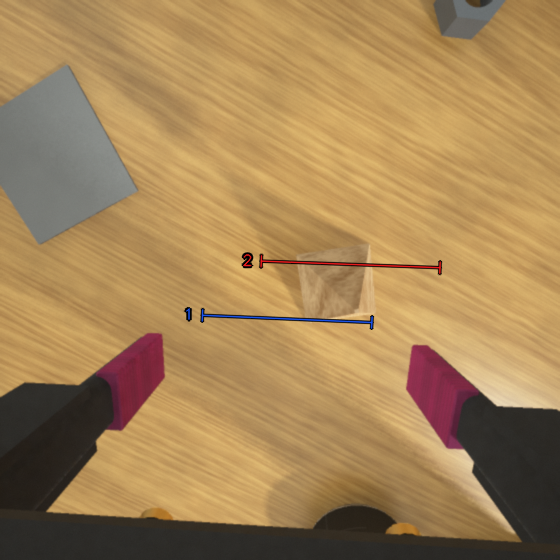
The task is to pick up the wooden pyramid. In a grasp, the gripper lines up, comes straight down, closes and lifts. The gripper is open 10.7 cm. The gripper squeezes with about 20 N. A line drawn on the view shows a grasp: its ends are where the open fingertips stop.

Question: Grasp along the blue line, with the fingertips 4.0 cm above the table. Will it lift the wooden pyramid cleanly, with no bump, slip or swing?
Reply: Yes

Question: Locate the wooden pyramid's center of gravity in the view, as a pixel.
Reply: [340, 289]
